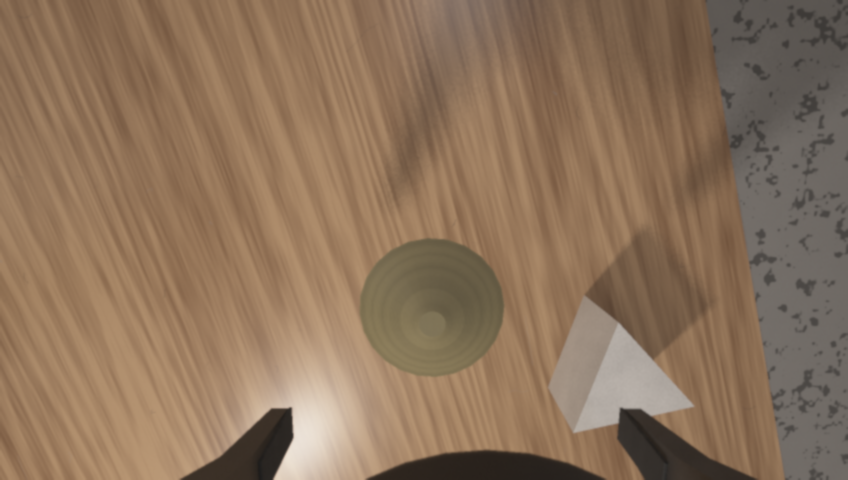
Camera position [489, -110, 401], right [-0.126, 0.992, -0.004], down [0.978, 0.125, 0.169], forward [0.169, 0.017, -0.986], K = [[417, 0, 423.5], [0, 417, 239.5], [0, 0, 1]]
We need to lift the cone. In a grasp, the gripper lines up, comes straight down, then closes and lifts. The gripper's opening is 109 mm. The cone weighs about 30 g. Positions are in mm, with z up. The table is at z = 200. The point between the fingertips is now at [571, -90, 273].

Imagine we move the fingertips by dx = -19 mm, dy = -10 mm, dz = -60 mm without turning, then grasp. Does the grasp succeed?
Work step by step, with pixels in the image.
Open fingertips: [316, 306] and [547, 306]
Their height above the table: 13 mm
Way in: clear.
The fingers overlap it by 7 mm from their tips.
They meet a corner or a slope.
That's too steep for friction to hold.
Answer: No
